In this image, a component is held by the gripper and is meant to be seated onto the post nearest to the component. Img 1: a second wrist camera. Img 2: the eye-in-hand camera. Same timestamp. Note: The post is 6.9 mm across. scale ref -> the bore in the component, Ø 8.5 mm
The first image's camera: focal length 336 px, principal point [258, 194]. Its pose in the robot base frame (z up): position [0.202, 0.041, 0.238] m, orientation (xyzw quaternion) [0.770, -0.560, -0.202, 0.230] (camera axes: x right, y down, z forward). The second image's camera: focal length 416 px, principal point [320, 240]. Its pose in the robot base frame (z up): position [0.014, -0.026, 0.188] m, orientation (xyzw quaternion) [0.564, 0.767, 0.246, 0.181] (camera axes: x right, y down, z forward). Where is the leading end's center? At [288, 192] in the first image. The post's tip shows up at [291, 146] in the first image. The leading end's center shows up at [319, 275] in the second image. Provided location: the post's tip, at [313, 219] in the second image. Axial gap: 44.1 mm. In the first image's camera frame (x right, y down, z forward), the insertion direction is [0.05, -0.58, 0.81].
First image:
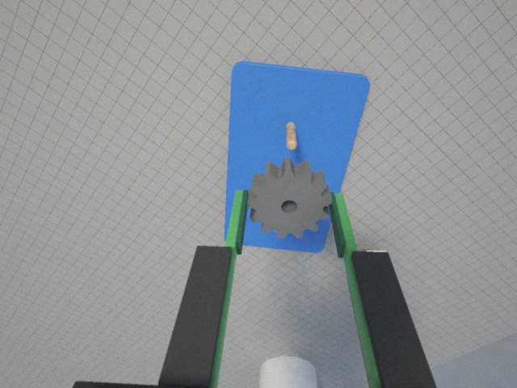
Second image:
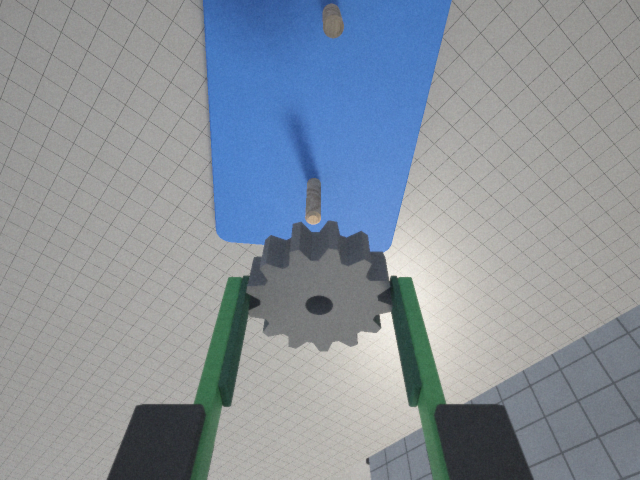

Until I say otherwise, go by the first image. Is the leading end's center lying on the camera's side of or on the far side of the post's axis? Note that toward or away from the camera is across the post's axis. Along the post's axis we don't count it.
Far side

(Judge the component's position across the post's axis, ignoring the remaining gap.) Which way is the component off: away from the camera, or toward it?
away

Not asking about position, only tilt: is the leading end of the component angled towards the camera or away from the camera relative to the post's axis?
Away

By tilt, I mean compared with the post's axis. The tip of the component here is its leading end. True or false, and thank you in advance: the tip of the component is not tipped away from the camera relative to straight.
False

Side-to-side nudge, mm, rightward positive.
3.4 mm

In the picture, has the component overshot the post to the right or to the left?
It has overshot to the left.

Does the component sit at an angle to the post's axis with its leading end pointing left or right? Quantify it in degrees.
Left, 1°

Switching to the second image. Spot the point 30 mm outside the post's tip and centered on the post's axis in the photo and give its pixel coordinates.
[312, 263]

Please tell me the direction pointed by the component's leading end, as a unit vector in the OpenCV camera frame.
[0.01, -0.61, 0.79]

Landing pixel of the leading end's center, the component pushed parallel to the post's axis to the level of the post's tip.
[319, 206]

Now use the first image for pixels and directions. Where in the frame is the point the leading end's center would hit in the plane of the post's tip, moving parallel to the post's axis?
[287, 154]
